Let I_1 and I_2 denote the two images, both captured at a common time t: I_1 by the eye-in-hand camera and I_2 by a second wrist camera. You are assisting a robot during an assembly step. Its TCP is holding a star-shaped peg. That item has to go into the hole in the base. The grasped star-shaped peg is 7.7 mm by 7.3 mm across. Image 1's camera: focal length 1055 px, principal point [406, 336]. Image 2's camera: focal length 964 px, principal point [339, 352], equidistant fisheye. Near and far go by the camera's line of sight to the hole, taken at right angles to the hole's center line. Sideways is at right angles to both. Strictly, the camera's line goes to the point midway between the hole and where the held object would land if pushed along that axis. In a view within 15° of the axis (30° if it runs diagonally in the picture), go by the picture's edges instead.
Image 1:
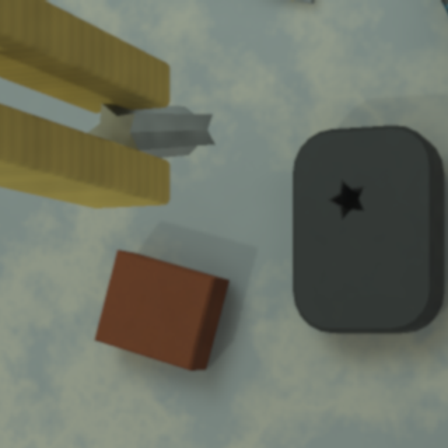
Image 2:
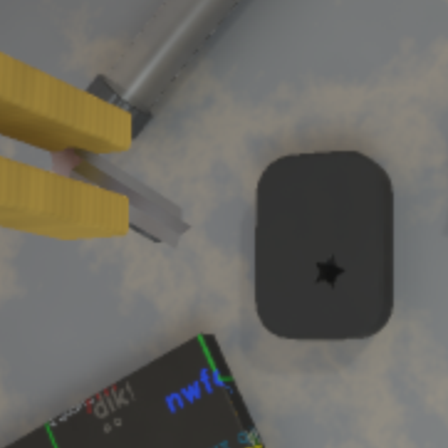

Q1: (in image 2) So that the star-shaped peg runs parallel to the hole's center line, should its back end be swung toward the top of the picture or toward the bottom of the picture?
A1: Down
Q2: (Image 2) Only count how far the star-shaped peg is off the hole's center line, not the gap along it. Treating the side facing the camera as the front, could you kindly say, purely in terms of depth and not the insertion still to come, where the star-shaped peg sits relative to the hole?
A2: Behind it
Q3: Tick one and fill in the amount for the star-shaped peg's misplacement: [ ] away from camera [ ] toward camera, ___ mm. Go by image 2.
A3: Away from camera, 0.9 mm
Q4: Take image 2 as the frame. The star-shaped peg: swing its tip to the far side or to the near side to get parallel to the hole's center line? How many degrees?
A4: Far side, 9°
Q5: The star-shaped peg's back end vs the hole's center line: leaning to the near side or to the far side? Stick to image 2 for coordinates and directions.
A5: Far side
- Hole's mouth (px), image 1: [348, 199]
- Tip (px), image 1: [194, 130]
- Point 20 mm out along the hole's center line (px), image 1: [319, 186]
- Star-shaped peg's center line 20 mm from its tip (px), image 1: [145, 132]
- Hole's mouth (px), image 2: [328, 271]
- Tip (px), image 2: [173, 229]
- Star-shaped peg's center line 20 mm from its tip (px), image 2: [104, 188]
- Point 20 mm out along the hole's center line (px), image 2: [299, 263]
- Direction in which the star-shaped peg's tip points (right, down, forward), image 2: [0.41, 0.22, 0.89]
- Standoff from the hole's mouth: 80.8 mm
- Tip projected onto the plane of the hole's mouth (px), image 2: [324, 270]
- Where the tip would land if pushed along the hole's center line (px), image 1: [351, 199]
